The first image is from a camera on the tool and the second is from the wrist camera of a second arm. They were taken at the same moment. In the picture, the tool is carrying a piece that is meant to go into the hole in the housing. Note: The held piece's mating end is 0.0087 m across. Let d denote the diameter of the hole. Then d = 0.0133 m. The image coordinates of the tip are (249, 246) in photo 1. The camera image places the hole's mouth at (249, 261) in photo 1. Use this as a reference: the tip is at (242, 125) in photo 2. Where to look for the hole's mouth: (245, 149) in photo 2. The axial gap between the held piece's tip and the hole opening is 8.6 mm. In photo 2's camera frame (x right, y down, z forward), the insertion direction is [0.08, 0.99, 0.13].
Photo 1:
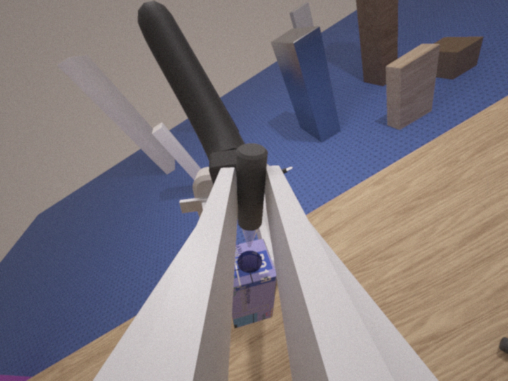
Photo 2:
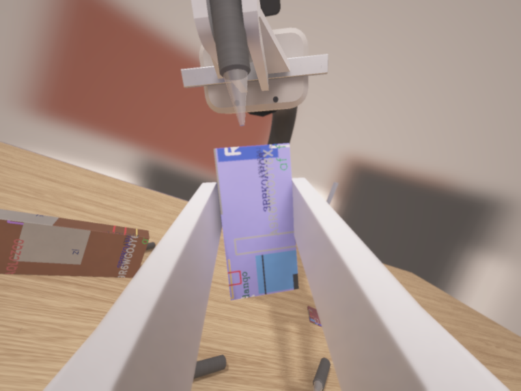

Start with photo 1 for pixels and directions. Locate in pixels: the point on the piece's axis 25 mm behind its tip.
(250, 211)
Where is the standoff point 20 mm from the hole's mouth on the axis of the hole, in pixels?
(248, 237)
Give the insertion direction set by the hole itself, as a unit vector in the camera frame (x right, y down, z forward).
[0.01, 0.77, 0.63]
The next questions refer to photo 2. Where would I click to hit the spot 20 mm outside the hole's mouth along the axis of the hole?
(240, 95)
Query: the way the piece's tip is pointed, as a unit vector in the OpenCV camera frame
[0.12, 0.98, 0.13]
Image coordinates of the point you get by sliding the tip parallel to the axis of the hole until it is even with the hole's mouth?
(244, 149)
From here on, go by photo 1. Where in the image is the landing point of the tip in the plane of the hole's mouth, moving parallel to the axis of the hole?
(249, 255)
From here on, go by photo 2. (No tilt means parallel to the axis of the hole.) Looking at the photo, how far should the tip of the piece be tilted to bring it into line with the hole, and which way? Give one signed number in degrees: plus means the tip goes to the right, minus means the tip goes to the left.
-2°
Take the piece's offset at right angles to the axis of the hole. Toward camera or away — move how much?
3 mm away from the camera.
